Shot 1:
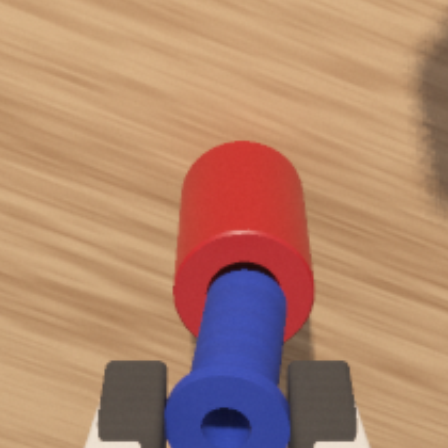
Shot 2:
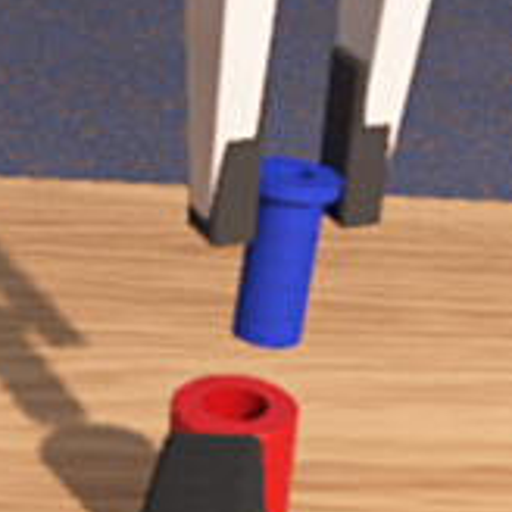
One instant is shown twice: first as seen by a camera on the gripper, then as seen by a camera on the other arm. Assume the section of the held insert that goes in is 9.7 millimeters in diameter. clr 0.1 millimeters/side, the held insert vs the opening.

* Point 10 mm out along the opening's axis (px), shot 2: [241, 343]
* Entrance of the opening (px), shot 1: [244, 294]
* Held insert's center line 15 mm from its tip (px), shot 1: [234, 379]
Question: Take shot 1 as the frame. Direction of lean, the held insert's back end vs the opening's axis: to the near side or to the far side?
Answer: Far side
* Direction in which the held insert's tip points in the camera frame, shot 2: [-0.17, 0.92, 0.36]
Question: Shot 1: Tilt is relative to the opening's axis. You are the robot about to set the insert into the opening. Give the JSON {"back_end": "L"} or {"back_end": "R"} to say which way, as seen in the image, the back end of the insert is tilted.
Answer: {"back_end": "L"}
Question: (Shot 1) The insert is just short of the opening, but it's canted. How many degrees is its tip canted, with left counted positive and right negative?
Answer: -6°
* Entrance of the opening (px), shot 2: [235, 404]
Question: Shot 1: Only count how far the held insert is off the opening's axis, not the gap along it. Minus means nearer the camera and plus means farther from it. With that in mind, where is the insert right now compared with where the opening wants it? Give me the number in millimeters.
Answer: -7 mm
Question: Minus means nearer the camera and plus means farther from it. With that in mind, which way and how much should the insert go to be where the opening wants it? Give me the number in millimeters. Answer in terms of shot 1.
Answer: +7 mm
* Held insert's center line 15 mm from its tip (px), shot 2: [282, 233]
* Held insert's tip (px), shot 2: [265, 334]
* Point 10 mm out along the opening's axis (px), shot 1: [244, 334]
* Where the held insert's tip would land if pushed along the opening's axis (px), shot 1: [245, 248]
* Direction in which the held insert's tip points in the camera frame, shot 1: [0.10, -0.47, 0.88]
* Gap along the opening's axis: 15 mm
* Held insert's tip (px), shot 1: [246, 305]
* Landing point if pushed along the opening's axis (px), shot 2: [256, 427]
